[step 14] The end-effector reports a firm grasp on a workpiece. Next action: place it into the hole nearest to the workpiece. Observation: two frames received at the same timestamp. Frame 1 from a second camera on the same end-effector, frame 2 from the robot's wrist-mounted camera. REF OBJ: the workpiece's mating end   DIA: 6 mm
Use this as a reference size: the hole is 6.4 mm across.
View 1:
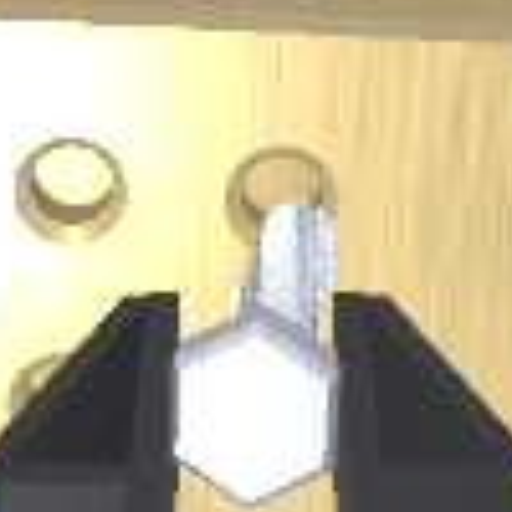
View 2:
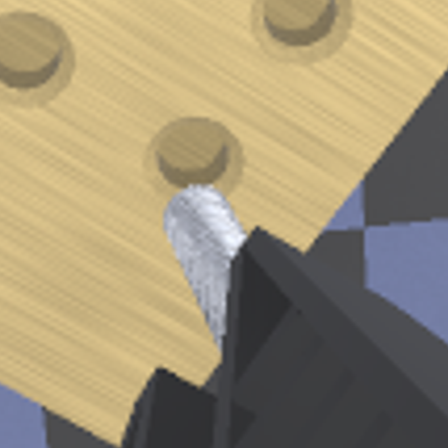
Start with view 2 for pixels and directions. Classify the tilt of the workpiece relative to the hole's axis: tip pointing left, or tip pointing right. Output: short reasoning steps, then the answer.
Tip at (196, 216)
10 mm back along its center line: (223, 270)
If it were straight, that would be at (204, 273)
The difference has a component of 19.0 px right
At about 12.78 px/mm, that's 19.0 / 12.78 = 1.5 mm
Its rear end leans asin(1.5 / 10) = 9° that way, so its tip points left
So: Left

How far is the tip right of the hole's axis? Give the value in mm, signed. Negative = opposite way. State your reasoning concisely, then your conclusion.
Tip at (196, 216), hole at (193, 163)
Gap along the axis ≈ 8.2 mm
Pushed straight in, it lands at (190, 174)
Its miss has a component of 5.0 px left
Scale that way ≈ 11.33 px/mm
Offset = 5.0 / 11.33 = 0.4 mm
So: -0.4
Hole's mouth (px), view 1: (281, 201)
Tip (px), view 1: (298, 239)
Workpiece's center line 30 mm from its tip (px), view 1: (262, 380)
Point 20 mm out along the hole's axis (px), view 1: (285, 312)
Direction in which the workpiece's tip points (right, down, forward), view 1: [0.09, -0.06, 0.99]
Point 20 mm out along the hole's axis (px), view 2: (210, 271)
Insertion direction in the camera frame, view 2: [-0.06, -0.35, 0.94]
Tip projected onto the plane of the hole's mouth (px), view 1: (296, 197)
